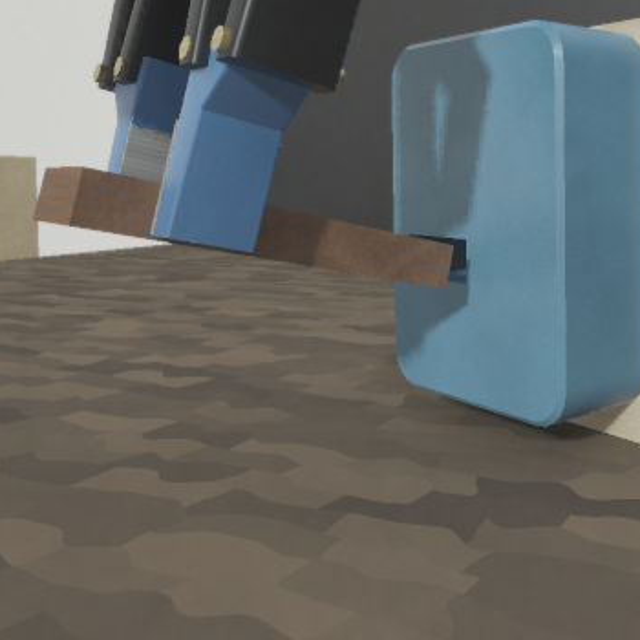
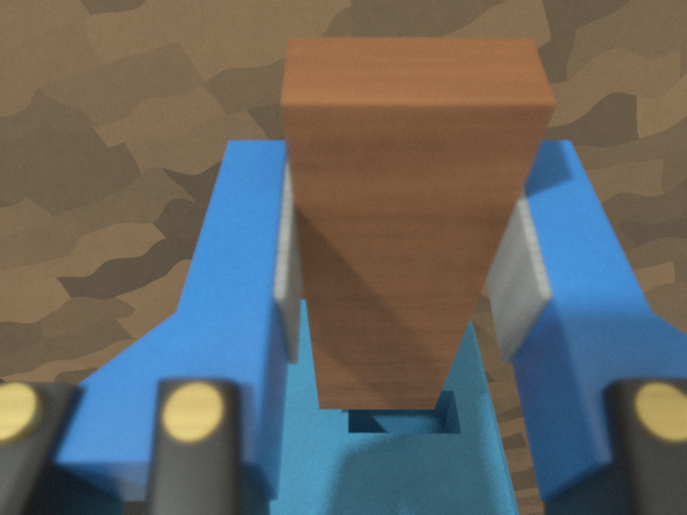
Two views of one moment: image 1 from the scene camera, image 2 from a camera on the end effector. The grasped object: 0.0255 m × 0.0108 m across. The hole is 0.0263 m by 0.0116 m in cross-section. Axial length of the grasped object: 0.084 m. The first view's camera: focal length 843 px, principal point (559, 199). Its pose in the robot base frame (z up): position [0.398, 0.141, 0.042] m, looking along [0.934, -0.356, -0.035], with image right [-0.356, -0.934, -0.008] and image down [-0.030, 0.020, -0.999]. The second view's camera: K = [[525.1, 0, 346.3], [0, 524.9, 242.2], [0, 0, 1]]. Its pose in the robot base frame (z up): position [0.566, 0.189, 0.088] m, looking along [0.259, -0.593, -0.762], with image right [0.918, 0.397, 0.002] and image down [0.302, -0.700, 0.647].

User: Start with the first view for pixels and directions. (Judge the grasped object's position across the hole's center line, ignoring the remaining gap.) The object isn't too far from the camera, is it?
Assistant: No, it isn't.
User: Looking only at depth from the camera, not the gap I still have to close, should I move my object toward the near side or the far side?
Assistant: Toward the far side.
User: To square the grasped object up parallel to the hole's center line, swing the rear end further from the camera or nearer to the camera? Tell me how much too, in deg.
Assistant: Further, 3°
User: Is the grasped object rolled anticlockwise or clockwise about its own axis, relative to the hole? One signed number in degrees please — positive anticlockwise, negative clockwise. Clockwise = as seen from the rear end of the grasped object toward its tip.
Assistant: 0
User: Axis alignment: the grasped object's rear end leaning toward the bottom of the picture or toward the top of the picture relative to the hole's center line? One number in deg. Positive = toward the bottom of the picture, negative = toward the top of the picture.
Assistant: -13
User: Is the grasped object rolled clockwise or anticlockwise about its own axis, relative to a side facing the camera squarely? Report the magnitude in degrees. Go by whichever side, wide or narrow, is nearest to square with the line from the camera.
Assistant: Anticlockwise, 2°
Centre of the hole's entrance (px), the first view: (436, 258)
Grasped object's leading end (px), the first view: (420, 263)
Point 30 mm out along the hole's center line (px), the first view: (336, 267)
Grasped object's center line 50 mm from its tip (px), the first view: (232, 227)
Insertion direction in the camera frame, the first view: [0.73, -0.03, 0.69]
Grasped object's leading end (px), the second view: (375, 385)
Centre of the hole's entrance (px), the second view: (402, 411)
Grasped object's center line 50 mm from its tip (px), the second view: (390, 263)
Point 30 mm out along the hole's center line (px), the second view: (415, 329)
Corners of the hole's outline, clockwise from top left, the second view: (348, 389), (453, 390), (461, 433), (348, 432)
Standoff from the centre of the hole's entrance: 10 mm
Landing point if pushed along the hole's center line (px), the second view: (373, 410)
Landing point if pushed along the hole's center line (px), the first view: (452, 260)
